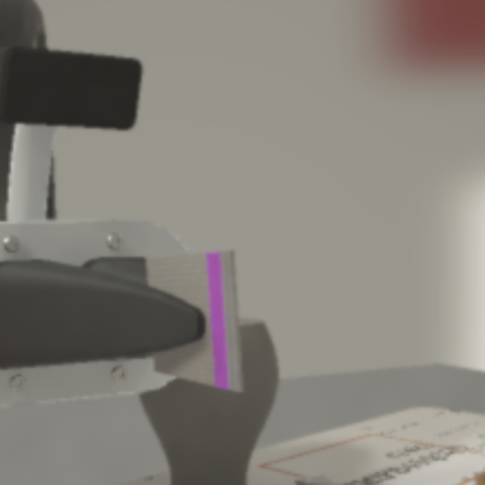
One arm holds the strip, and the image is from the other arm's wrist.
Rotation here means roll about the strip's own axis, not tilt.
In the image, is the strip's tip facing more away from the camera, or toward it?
Toward

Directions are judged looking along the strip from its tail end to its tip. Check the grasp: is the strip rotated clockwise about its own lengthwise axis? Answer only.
Yes
